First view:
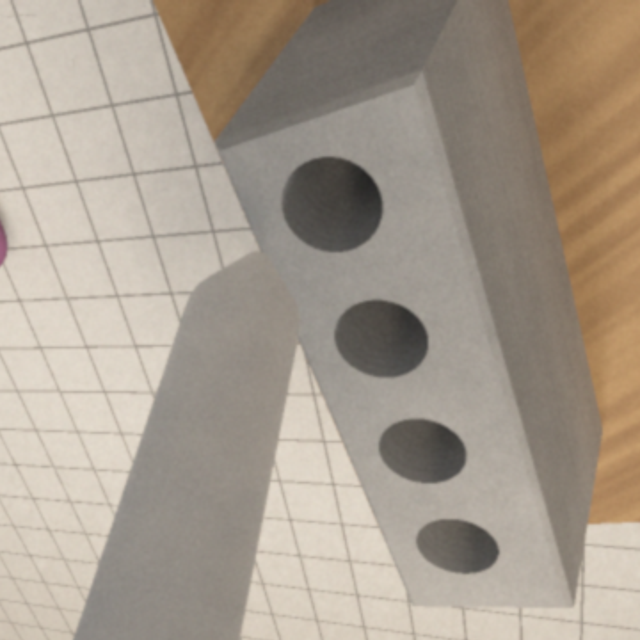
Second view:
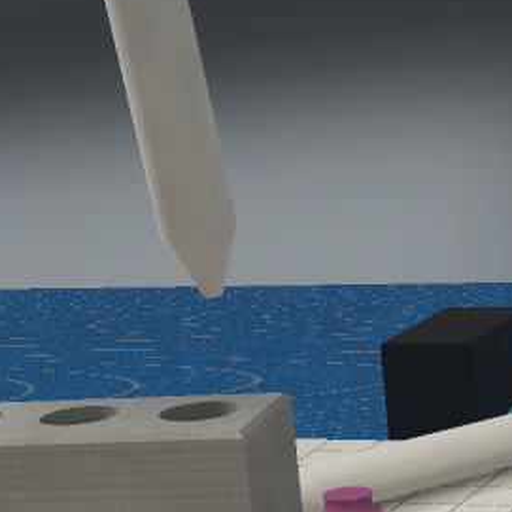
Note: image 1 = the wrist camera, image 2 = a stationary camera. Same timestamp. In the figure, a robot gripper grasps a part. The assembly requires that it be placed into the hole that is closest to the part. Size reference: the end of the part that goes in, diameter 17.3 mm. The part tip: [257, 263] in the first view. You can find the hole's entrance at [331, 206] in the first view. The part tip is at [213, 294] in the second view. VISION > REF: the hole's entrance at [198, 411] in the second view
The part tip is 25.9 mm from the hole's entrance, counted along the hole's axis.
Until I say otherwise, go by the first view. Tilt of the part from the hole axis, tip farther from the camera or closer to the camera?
Farther
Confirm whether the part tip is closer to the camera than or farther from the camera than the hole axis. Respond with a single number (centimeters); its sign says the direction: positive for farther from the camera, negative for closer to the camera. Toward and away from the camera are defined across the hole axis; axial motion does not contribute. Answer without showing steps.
-0.14
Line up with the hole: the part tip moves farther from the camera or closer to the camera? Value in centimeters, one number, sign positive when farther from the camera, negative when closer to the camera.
0.14
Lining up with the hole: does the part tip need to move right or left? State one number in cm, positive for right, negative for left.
0.61
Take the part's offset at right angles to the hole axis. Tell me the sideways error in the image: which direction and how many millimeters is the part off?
Left, 6.1 mm
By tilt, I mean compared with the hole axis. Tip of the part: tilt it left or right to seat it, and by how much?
Right by 9°
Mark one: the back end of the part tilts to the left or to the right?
right
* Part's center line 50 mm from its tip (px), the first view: [199, 482]
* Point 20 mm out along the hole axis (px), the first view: [297, 268]
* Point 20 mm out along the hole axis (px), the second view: [189, 324]
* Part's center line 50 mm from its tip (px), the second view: [164, 79]
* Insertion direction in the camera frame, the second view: [0.09, 0.97, 0.21]
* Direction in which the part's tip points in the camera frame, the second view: [0.18, 0.92, 0.36]
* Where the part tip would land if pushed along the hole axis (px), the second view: [225, 407]
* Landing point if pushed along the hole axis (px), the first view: [304, 182]
